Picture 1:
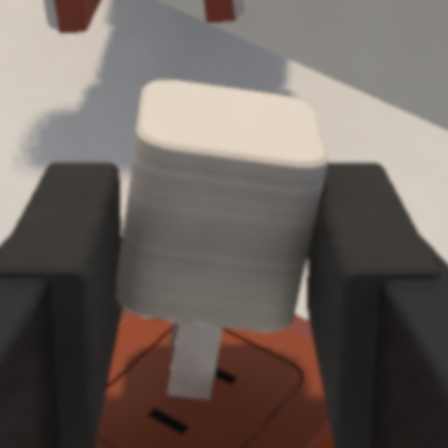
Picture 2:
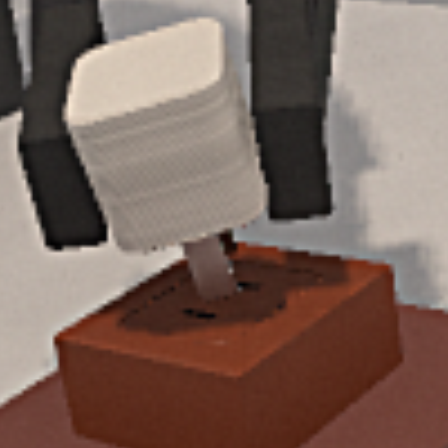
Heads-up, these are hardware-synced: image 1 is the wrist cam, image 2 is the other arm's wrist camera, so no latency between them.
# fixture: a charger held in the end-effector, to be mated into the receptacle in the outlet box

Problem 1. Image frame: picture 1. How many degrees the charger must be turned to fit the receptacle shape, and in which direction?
36° clockwise
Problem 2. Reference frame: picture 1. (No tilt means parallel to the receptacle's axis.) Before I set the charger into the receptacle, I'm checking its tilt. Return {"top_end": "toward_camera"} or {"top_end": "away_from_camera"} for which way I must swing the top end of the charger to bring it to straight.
{"top_end": "toward_camera"}
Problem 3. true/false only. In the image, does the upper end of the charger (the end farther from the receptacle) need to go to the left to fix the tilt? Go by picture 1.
true
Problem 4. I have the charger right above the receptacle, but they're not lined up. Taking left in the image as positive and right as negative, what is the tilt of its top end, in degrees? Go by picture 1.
-9°
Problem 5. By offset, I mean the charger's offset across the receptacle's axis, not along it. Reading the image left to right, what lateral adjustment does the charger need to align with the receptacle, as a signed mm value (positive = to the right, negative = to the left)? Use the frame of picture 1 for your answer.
+0.7 mm
